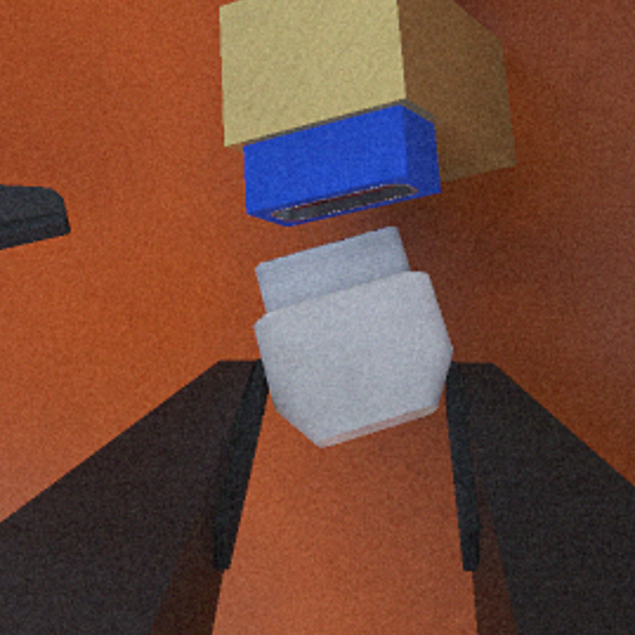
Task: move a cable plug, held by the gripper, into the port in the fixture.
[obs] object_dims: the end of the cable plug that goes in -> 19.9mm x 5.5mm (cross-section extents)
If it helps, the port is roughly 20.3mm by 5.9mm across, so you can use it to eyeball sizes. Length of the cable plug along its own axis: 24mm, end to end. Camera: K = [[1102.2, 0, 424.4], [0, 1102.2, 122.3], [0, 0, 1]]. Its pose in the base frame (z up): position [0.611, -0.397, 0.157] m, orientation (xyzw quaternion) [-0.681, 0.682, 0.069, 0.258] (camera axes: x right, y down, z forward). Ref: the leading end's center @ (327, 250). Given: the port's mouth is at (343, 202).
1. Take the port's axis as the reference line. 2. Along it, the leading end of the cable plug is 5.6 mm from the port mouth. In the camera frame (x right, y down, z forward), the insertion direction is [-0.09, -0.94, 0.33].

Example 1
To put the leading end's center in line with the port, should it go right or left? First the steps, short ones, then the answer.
Leading end at (327, 250), port at (343, 202)
Gap along the axis ≈ 5.6 mm
Pushed straight in, it lands at (324, 210)
Its miss has a component of 19.3 px left
Scale that way ≈ 7.36 px/mm
Offset = 19.3 / 7.36 = 2.6 mm
Answer: right
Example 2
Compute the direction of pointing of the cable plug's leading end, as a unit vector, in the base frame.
[0.92, 0.39, 0.02]
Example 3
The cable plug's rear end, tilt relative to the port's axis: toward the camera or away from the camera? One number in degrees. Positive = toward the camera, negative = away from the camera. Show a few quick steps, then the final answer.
If it were straight, the cable plug would be seen about 77° from end-on
It's seen about 72° from end-on
Its rear end leans 77 - 72 = 5° toward the camera, so its leading end points away from the camera
Answer: 5
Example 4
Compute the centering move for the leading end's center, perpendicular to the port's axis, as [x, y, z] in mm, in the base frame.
[0.6, -3.7, 1.3]
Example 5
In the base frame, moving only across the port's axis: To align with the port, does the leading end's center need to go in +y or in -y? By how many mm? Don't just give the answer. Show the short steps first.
Move right ≈ 2.6 mm, along [0.15, -0.85, -0.50]
Move away from the camera ≈ -3.0 mm, along [-0.09, 0.49, -0.87]
y: 2.6 × -0.85 + -3.0 × 0.49 = -3.7 mm
Answer: 3.7 mm -y
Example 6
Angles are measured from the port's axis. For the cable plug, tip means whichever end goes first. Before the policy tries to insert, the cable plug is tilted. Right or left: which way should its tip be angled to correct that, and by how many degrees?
Right, 12 degrees
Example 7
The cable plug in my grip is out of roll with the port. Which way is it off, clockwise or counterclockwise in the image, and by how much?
Clockwise, by 29°.
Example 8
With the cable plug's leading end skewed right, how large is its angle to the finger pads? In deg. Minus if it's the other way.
-18
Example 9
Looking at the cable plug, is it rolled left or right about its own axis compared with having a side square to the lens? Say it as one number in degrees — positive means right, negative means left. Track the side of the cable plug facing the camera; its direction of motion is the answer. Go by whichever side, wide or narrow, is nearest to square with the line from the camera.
2
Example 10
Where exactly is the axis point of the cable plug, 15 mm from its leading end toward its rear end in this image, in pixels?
(357, 355)
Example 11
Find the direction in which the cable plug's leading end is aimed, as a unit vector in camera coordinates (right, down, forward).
[-0.30, -0.87, 0.39]
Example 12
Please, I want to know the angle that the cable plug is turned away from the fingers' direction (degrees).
54
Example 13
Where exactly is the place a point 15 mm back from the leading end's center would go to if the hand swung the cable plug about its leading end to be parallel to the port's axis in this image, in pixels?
(334, 361)
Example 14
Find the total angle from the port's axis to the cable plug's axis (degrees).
13
